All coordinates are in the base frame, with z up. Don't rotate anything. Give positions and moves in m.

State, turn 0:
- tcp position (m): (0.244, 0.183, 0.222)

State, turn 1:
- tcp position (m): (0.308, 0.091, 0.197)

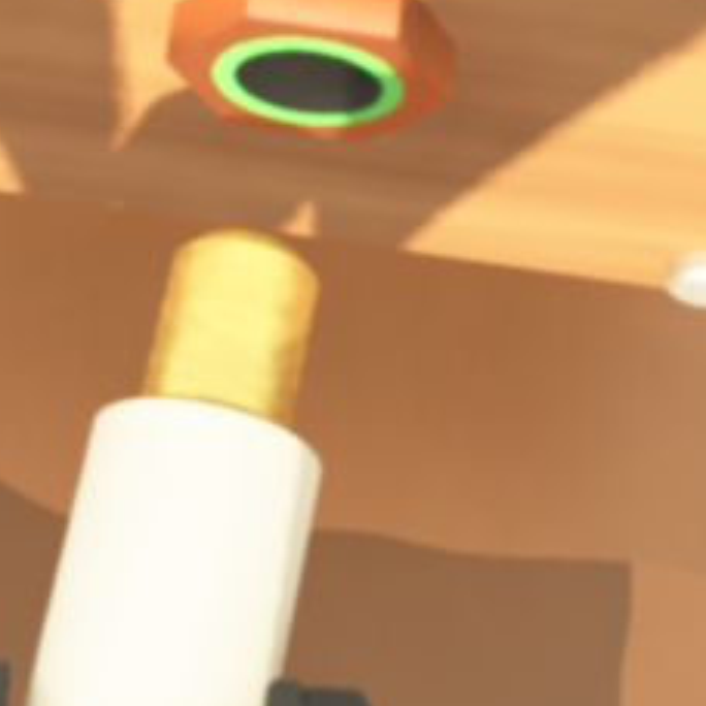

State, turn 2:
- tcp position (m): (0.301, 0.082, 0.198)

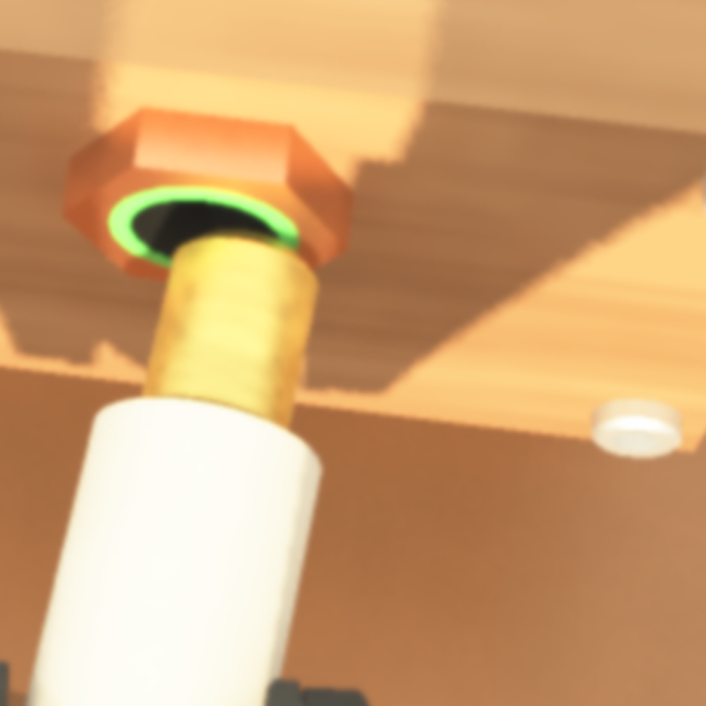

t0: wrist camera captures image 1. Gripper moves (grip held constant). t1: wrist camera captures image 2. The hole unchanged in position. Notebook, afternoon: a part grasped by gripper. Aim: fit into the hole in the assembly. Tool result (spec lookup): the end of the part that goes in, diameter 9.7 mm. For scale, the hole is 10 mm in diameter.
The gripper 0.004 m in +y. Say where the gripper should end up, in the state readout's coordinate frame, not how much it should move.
(0.301, 0.086, 0.198)
